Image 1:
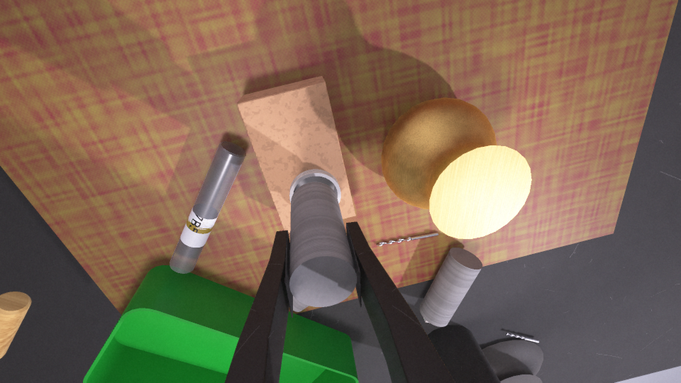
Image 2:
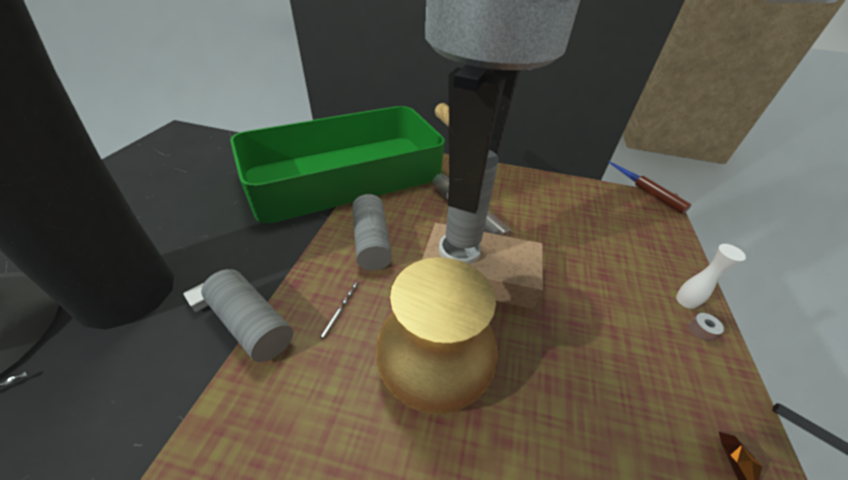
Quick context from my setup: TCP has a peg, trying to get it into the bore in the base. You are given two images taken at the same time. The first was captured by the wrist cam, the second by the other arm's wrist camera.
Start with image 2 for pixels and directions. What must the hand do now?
Shift the peg 1.6 mm left and 0.9 mm to the near side. Then guide it straight in.
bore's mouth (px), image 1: (315, 196)
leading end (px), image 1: (314, 202)
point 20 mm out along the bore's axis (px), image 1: (317, 211)
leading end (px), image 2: (463, 235)
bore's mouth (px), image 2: (460, 245)
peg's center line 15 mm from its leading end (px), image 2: (466, 221)
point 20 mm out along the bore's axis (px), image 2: (463, 227)
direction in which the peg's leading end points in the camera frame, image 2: [-0.05, 0.71, 0.70]
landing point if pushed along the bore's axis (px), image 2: (462, 244)
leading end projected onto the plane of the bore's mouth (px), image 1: (313, 194)
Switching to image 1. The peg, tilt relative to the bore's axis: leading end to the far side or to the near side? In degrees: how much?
0°
